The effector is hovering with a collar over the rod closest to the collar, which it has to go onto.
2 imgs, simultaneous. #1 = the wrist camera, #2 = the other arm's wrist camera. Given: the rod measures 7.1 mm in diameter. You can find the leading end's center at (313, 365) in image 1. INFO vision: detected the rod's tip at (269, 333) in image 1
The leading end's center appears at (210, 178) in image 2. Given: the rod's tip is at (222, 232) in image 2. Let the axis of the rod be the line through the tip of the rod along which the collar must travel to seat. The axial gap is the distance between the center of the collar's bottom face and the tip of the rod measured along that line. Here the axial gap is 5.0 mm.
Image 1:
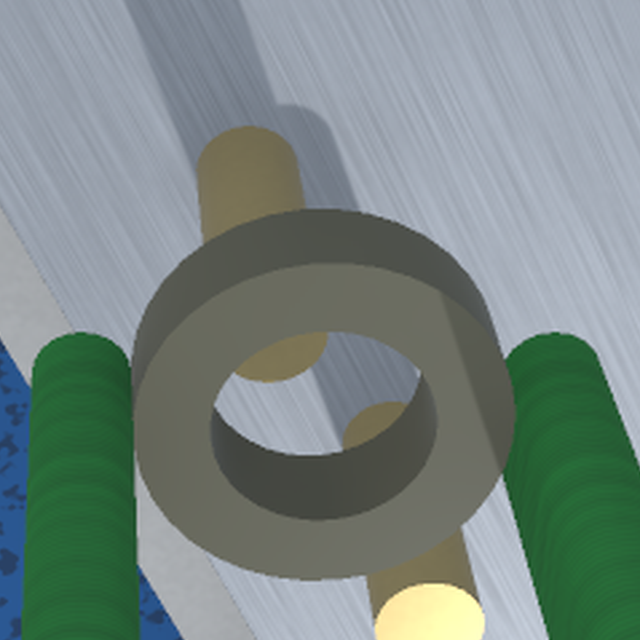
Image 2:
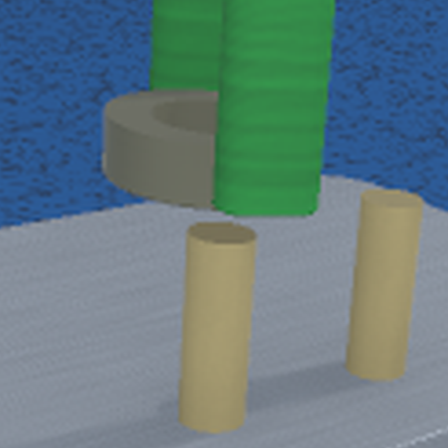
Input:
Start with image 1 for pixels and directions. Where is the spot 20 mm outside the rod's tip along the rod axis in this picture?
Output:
(298, 537)

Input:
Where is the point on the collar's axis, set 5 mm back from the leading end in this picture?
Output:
(321, 414)

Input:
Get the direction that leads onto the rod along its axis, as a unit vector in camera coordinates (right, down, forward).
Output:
[0.00, -0.45, 0.89]

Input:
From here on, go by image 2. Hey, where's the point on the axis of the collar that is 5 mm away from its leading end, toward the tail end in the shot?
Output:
(213, 130)

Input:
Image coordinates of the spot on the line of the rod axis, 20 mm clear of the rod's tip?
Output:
(233, 35)

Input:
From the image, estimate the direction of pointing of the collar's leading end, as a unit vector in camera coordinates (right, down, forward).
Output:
[-0.13, 0.90, 0.43]

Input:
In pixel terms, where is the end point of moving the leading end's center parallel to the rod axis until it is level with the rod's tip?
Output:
(208, 226)

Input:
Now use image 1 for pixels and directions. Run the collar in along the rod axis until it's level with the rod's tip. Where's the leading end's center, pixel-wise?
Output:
(305, 320)

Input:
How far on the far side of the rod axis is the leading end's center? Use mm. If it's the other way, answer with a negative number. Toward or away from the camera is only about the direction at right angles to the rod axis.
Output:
-0.6
